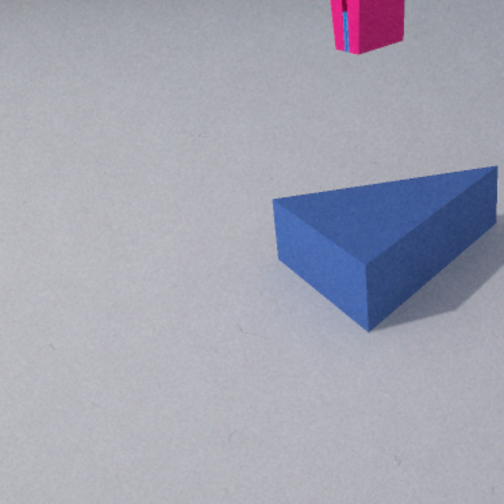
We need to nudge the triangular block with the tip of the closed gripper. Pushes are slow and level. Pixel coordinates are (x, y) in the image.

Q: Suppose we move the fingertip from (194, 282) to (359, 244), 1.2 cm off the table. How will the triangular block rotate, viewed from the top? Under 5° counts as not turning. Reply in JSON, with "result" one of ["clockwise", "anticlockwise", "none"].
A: {"result": "none"}
